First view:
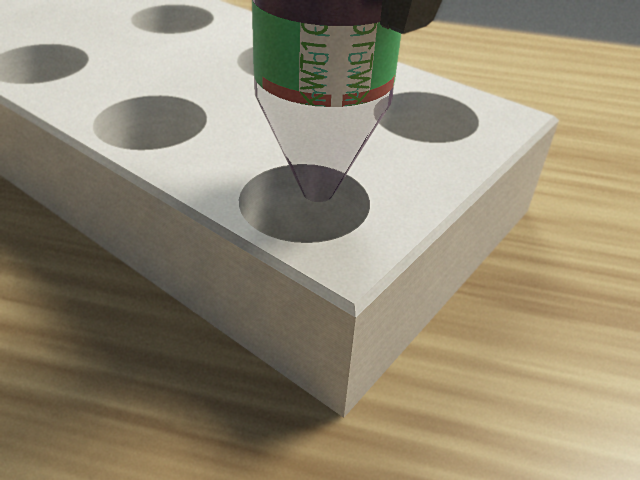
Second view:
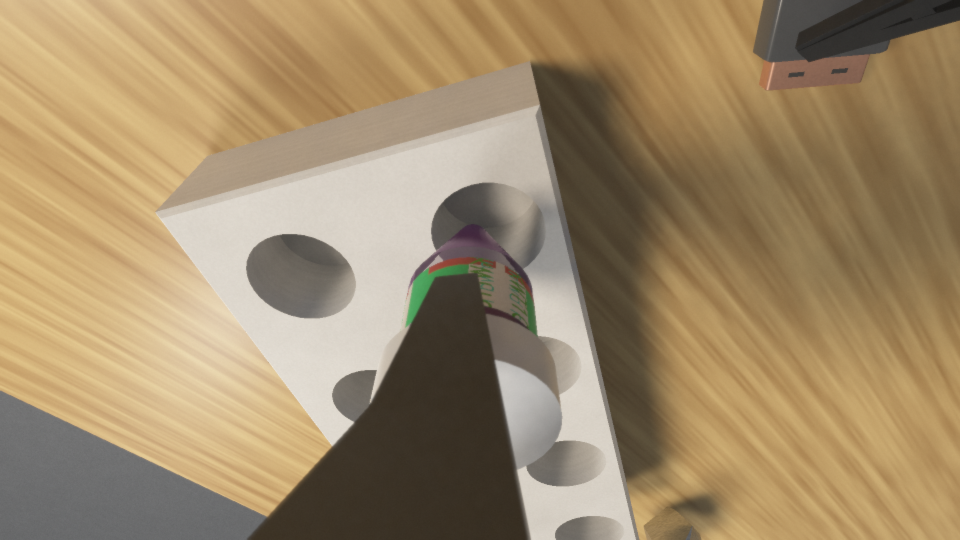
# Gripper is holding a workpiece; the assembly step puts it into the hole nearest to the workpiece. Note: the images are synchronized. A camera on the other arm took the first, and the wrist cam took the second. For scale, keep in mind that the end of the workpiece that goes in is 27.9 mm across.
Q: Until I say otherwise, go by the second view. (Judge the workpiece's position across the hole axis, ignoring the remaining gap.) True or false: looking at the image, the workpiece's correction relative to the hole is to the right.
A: True
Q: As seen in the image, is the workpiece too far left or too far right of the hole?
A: Too far left
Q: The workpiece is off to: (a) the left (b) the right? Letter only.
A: a
